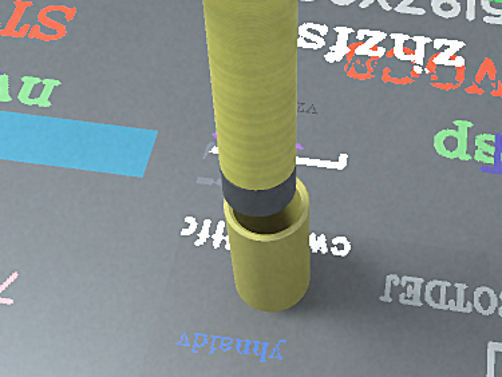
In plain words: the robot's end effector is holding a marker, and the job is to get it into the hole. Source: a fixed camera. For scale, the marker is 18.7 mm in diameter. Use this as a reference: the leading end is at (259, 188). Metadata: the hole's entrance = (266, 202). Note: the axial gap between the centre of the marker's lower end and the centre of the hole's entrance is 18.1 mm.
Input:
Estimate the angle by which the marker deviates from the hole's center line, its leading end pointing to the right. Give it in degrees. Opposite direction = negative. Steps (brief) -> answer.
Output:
Leading end at (259, 188)
50 mm back along its center line: (253, 50)
If it were straight, that would be at (248, 58)
The difference has a component of 5.4 px to the right
At about 4.8 px/mm, that's 5.4 / 4.8 = 1.1 mm
Its tail end leans asin(1.1 / 50) = 1° that way, so its leading end points to the left
Final answer: -1
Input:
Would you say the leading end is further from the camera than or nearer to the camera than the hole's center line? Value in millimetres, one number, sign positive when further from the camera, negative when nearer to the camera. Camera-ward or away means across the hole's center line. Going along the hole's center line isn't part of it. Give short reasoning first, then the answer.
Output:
Leading end at (259, 188), hole at (266, 202)
Gap along the axis ≈ 18.1 mm
Pushed straight in, it lands at (262, 224)
Its miss has a component of 21.2 px nearer to the camera
Scale that way ≈ 3.15 px/mm
Offset = 21.2 / 3.15 = 6.7 mm
Final answer: -6.7
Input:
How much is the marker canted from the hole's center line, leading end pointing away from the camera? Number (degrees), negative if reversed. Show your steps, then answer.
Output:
If it were straight, the marker would be seen about 33° from end-on
It's seen about 35° from end-on
Its tail end leans 35 - 33 = 2° further from the camera, so its leading end points nearer to the camera
Final answer: -2
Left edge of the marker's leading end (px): (226, 190)
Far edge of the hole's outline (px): (264, 173)
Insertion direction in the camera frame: [-0.04, 0.63, 0.78]
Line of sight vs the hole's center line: 32 degrees
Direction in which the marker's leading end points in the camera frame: [-0.06, 0.67, 0.74]
